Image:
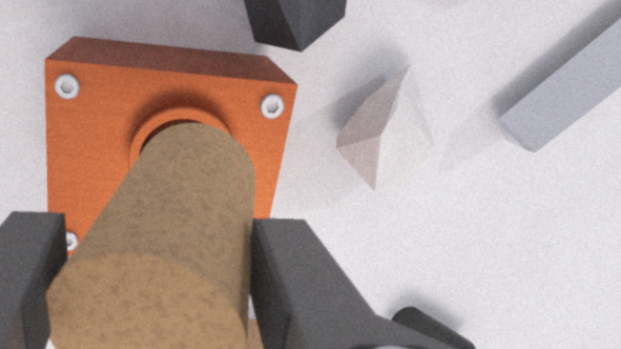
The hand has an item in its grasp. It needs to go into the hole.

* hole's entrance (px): (182, 162)
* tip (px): (195, 180)
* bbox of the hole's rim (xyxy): [138, 118, 227, 203]
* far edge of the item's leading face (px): (201, 230)
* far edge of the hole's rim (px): (187, 203)
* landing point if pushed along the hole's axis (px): (187, 121)
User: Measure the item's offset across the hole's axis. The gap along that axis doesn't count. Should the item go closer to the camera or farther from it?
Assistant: Farther
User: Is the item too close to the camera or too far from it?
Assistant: Too close
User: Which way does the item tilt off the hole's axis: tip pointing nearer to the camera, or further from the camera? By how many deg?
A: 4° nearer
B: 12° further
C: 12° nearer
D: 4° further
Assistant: A
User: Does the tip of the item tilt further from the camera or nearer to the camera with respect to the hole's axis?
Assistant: nearer
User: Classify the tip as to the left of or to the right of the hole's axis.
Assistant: right
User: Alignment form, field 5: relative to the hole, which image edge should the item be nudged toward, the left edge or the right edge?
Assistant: Left edge
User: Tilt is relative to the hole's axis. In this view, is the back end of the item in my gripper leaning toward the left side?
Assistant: Yes
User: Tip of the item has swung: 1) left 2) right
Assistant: 2
